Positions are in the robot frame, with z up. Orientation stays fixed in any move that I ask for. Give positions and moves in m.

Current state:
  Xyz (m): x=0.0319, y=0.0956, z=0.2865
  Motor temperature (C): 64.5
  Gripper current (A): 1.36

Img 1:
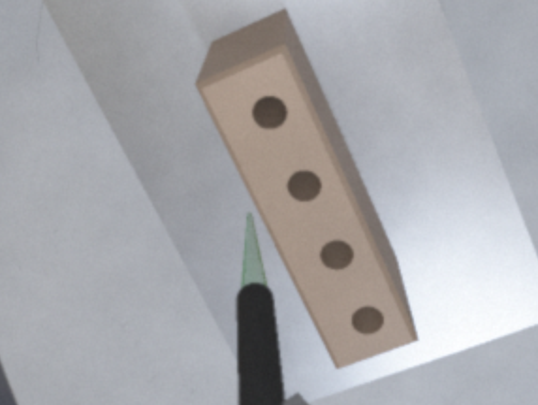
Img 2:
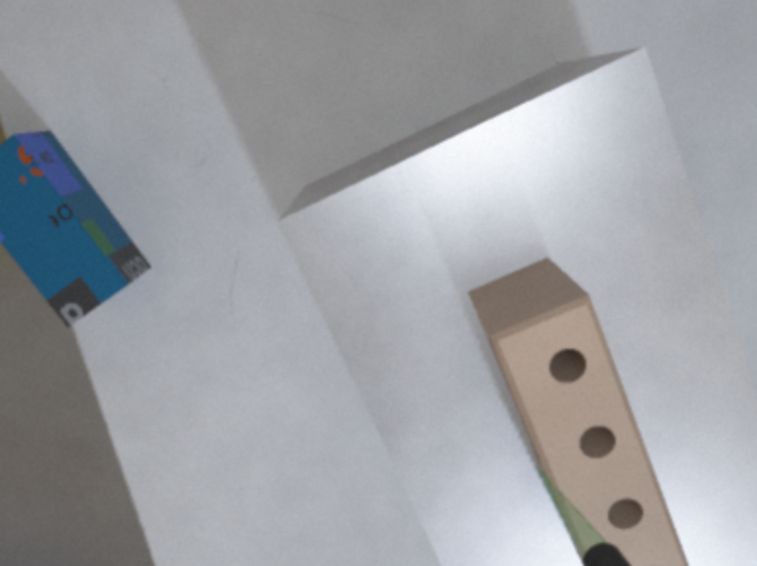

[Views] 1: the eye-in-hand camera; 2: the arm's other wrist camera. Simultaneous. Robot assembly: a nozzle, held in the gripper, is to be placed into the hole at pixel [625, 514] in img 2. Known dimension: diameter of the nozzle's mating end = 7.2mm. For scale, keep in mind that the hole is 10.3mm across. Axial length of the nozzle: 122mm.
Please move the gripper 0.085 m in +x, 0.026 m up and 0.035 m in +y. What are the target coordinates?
x=0.1169, y=0.1306, z=0.3125
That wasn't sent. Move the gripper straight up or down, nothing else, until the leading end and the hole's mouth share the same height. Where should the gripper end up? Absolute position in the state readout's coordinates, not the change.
x=0.0319, y=0.0956, z=0.2834
